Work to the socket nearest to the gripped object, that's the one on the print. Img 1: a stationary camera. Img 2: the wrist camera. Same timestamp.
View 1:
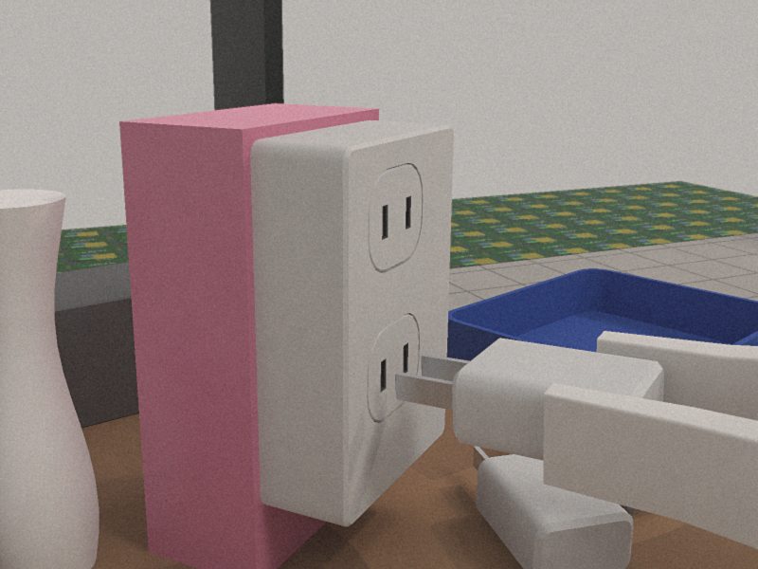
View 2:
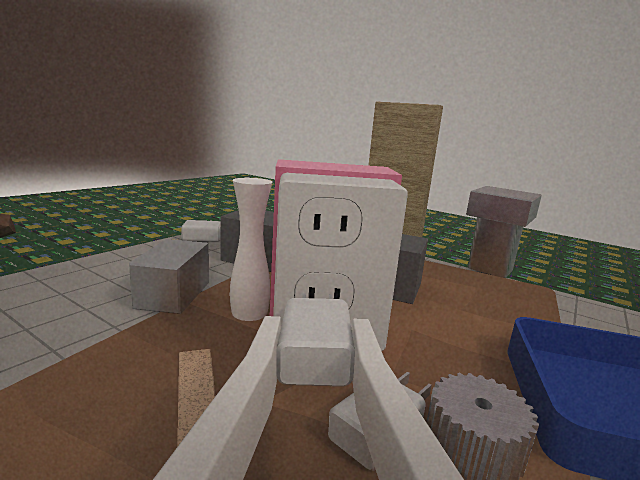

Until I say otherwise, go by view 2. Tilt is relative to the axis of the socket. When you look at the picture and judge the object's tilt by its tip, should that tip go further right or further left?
The tip should go further left.
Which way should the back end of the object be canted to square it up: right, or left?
It should be canted right.
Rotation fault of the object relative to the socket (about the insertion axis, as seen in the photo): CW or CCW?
CCW
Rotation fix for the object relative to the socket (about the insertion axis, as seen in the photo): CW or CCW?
CW
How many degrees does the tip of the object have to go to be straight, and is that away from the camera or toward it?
3°, toward the camera
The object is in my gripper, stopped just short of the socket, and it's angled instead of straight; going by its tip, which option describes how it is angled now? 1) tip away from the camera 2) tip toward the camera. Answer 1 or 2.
1
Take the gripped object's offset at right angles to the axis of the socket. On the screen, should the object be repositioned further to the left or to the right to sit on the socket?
It should be repositioned further to the right.
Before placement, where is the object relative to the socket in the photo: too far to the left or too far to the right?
It's too far to the left.
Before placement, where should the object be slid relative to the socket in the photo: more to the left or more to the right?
It should be slid more to the right.
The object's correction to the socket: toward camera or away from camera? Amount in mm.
Away from camera, 0.9 mm.
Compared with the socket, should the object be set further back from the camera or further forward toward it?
Further back
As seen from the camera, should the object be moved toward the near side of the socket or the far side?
far
